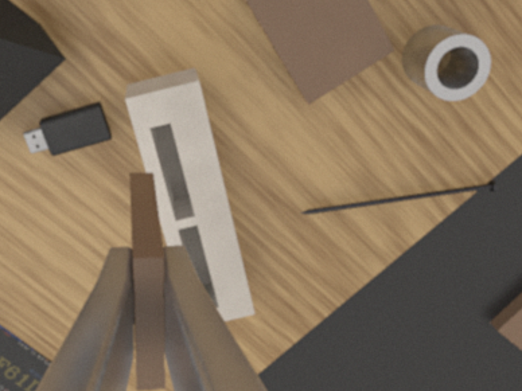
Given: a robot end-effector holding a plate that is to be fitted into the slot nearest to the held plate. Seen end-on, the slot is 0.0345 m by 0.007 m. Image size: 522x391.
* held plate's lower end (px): (142, 228)
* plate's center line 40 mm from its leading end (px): (148, 308)
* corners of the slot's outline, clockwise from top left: (149, 128), (170, 122), (195, 216), (175, 221)
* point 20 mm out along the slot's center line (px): (175, 196)
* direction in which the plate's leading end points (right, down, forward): [-0.11, -0.40, 0.91]
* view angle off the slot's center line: 20°
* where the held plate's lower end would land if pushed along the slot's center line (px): (143, 177)
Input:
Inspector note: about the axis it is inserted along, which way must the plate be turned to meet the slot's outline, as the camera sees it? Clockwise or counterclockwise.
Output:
counterclockwise
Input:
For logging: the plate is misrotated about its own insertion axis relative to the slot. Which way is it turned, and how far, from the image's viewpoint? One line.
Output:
clockwise 14 degrees
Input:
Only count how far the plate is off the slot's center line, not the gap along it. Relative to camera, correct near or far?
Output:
Near
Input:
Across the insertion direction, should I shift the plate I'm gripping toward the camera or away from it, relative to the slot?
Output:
I should shift it toward the camera.
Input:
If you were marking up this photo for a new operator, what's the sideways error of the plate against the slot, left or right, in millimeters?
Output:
Left, 9.8 mm
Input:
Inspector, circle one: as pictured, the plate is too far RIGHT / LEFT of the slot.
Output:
Left
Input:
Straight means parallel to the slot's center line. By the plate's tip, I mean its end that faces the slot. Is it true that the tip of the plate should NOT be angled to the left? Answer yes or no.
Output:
yes
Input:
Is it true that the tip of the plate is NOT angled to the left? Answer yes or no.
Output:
no
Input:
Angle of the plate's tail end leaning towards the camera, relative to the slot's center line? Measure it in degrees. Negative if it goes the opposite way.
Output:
-2
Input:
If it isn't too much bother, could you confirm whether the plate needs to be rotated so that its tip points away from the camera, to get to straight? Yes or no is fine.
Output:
Yes
